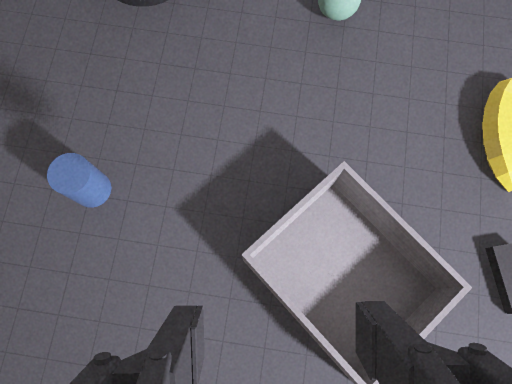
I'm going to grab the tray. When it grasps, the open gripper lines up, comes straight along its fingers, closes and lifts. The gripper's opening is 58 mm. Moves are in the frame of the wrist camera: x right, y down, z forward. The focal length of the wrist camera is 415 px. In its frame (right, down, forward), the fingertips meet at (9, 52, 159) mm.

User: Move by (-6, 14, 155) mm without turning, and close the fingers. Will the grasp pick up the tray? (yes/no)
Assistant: yes
